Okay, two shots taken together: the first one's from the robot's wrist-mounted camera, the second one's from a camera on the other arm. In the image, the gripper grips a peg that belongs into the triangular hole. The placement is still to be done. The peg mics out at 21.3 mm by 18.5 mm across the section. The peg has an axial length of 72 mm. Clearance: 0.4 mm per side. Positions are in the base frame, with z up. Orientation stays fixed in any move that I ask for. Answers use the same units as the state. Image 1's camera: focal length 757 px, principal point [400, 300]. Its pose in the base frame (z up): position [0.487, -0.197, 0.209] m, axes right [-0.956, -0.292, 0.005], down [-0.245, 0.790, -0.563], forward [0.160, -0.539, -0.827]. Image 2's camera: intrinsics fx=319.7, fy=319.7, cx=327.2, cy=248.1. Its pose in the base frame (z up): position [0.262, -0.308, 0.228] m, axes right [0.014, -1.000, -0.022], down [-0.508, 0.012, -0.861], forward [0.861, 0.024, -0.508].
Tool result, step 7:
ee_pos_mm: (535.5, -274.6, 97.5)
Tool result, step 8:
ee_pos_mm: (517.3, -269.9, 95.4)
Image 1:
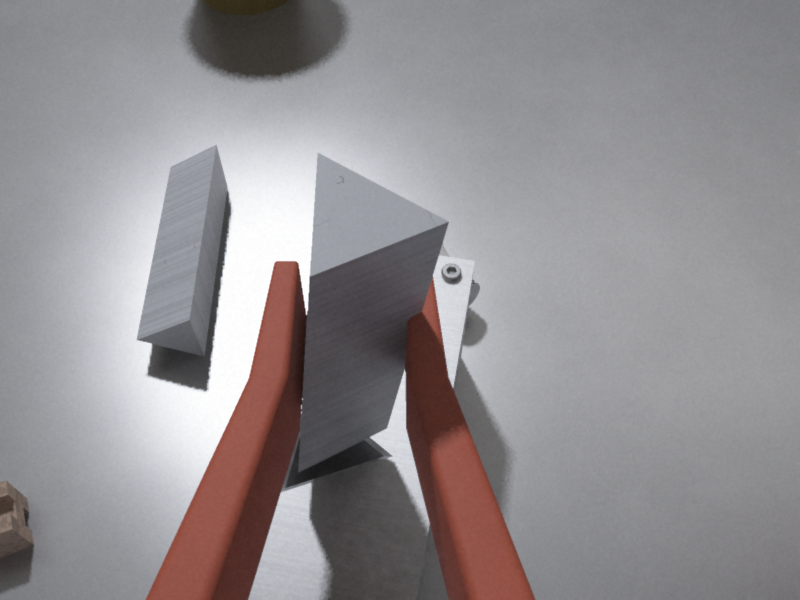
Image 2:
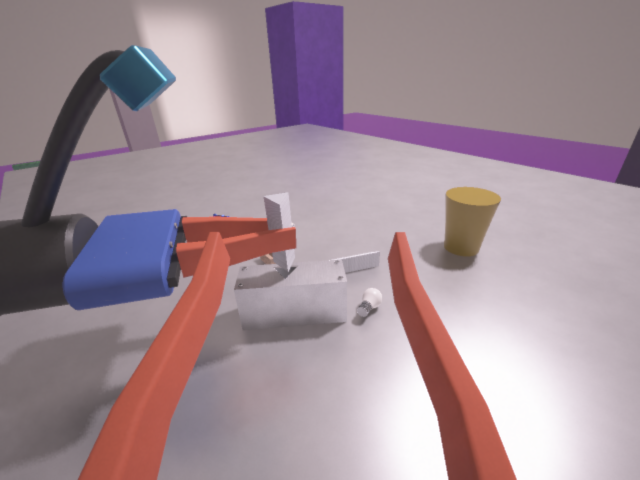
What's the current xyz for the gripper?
(517.3, -269.9, 95.4)
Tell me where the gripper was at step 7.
(535.5, -274.6, 97.5)
